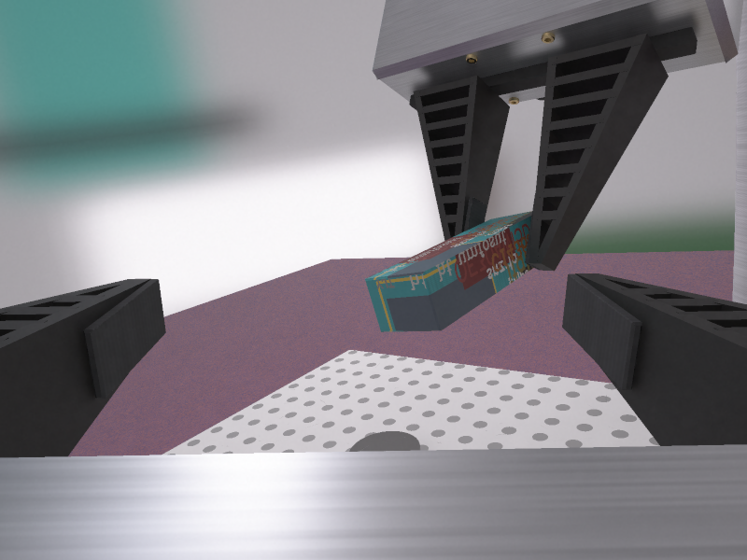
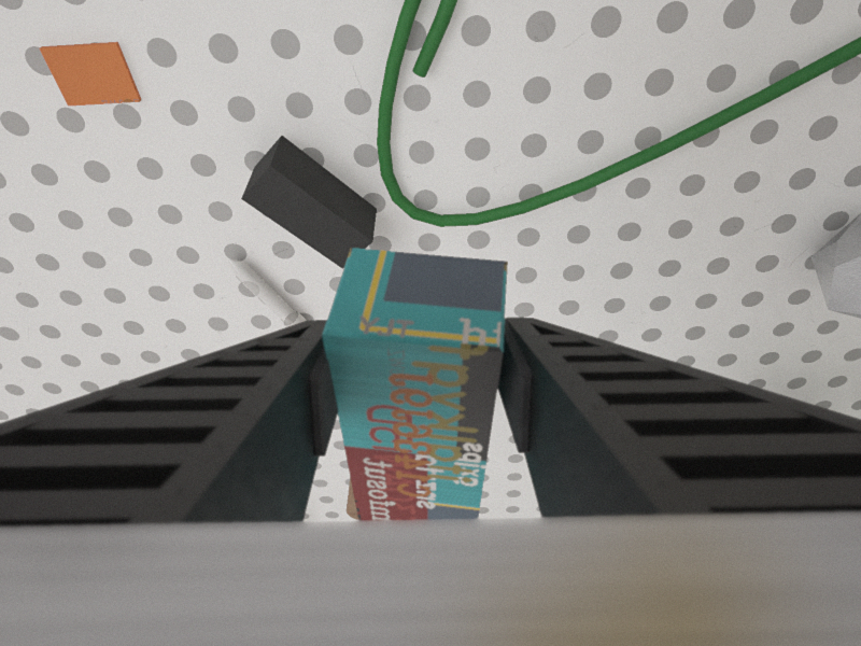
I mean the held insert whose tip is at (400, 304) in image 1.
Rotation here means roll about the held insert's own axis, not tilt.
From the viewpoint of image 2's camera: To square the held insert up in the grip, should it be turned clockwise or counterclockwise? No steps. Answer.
counterclockwise

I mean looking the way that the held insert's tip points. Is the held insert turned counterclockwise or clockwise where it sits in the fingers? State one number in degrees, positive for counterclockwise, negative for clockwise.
-8

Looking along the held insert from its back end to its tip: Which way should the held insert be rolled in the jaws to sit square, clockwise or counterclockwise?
counterclockwise

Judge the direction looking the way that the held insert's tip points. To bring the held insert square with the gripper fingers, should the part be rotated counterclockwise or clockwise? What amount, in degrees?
counterclockwise, 8°
